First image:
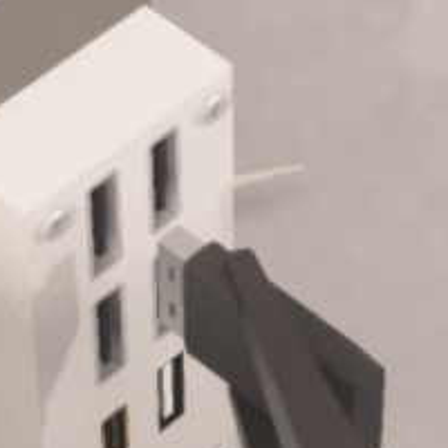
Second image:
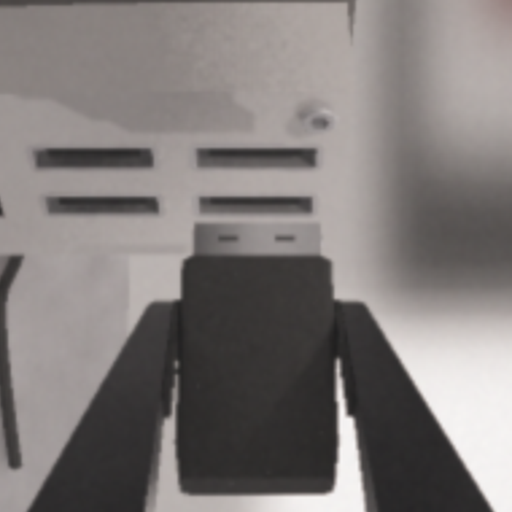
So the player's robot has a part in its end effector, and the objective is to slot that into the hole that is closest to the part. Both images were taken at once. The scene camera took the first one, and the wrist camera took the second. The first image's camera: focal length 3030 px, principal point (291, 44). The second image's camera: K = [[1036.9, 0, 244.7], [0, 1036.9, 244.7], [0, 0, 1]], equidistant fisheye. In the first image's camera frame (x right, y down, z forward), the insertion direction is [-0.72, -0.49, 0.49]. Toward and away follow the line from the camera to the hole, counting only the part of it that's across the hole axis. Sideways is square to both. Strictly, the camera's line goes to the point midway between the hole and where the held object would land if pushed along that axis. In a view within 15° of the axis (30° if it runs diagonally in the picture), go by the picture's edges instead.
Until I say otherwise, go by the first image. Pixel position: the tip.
(168, 273)
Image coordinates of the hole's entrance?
(104, 225)
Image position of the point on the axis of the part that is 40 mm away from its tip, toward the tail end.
(349, 408)
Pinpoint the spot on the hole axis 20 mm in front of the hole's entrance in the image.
(190, 289)
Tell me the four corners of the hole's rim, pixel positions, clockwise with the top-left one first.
(89, 191), (114, 173), (118, 258), (94, 276)
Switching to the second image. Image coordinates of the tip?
(256, 230)
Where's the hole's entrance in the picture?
(256, 157)
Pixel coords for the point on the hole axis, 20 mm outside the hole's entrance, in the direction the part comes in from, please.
(256, 256)
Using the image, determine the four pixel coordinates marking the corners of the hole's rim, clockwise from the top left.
(194, 147), (317, 147), (316, 167), (195, 167)
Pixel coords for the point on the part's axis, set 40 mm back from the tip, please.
(257, 462)
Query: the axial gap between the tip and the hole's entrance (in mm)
15.0 mm
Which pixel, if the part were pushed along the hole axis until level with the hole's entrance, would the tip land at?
(256, 157)
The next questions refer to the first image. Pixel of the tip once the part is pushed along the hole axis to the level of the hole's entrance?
(104, 225)
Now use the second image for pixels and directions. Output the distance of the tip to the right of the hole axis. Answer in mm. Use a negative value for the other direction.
0.0
